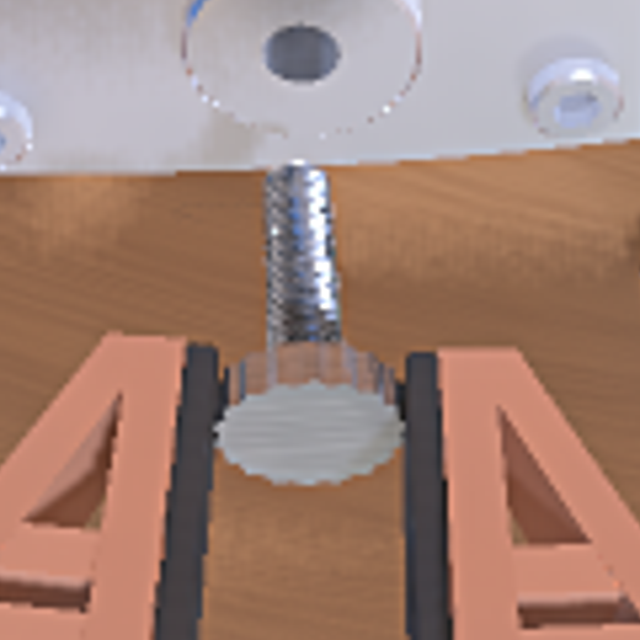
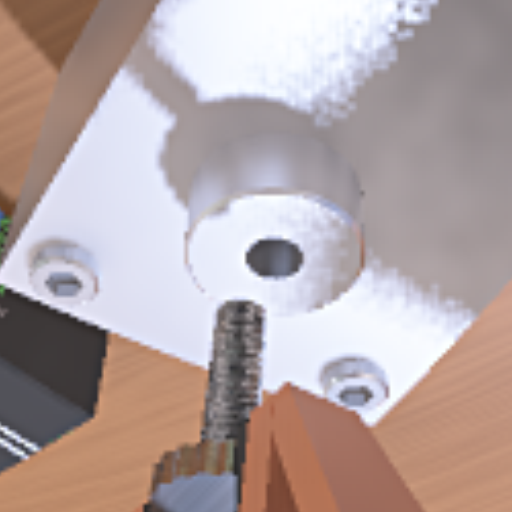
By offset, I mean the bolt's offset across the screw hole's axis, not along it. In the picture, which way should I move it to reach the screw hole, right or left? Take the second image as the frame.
right
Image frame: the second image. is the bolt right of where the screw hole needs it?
no
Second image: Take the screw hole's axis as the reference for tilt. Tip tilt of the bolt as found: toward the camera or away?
As found, the tip is tilted 2° toward the camera.
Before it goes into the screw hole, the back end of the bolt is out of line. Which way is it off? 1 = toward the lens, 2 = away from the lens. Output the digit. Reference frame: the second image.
2
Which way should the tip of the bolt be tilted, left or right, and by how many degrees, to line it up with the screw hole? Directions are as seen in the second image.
Left, 2 degrees
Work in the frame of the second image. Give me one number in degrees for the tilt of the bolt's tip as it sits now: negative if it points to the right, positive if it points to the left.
-2°
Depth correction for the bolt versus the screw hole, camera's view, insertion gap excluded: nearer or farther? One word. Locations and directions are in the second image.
farther
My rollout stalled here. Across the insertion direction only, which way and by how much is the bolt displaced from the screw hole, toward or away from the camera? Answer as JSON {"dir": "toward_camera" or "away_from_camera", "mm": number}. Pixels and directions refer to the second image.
{"dir": "toward_camera", "mm": 1.8}
